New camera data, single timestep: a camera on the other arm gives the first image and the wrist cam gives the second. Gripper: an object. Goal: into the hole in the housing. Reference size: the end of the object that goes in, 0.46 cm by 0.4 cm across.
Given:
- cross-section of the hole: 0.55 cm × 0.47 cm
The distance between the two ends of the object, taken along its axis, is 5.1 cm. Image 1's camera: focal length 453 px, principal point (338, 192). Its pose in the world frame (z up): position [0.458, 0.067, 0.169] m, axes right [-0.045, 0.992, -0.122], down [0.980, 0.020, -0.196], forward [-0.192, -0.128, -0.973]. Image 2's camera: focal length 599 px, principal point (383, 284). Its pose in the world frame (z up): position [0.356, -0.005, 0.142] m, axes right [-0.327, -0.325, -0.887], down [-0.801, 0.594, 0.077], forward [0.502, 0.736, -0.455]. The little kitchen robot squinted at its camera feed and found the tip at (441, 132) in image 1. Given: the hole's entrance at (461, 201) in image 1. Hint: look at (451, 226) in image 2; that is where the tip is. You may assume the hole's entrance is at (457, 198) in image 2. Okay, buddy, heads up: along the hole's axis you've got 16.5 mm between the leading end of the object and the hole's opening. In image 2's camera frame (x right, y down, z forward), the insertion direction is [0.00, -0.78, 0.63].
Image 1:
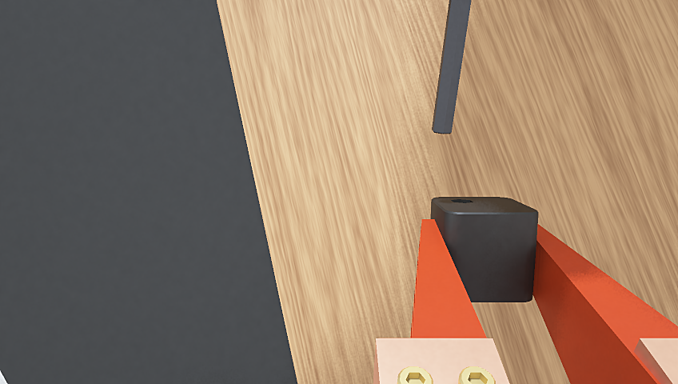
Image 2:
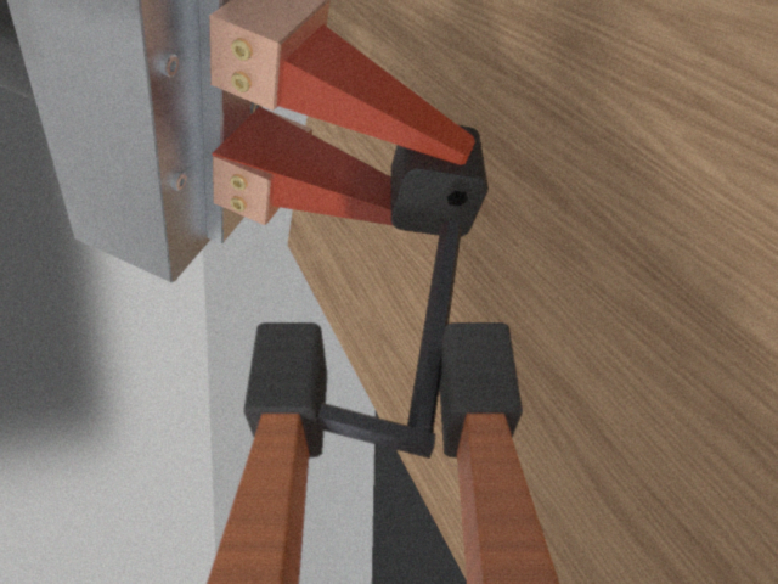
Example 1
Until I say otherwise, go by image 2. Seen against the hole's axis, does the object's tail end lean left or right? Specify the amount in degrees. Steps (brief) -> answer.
Tip at (451, 226)
50 mm back along its center line: (417, 449)
If it were straight, that would be at (473, 450)
The difference has a component of 56.7 px left
At about 6.2 px/mm, that's 56.7 / 6.2 = 9.1 mm
Its tail end leans asin(9.1 / 50) = 10° that way, so its tip points right
So: Left, 10 degrees
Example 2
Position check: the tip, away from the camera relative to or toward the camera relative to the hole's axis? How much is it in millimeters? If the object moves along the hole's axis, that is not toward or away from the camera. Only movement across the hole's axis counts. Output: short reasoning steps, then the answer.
Image 2: tip at (451, 226), hole at (457, 198)
Image 1: tip at (441, 132), hole at (461, 201)
Let g be the gap along the axis, d the offset away from image 2's camera, and s the offset to the right in image 2
s ≈ -2.0 mm
In image 2 it looks 5.6 mm out along the axis: 0.69 g + 0.73 d + 0.01 s = 5.6
In image 1 it looks 15.2 mm out along the axis: 0.99 g + 0.1 d + 0.14 s = 15.2
Solving: g = 16.4 mm, d = -7.8 mm
So: Toward, 7.8 mm
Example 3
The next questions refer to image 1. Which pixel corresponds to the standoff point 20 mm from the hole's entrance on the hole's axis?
(465, 116)
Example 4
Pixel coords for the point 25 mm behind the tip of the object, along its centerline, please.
(458, 13)
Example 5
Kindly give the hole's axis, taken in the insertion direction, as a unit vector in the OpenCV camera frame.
[0.00, 0.99, 0.16]
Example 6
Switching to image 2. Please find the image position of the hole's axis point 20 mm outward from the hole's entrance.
(464, 261)
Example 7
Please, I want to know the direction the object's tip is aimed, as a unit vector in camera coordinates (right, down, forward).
[0.18, -0.79, 0.59]
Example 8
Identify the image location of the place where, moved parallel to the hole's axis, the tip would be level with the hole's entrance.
(446, 174)
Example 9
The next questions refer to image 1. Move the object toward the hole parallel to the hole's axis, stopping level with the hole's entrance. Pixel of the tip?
(438, 204)
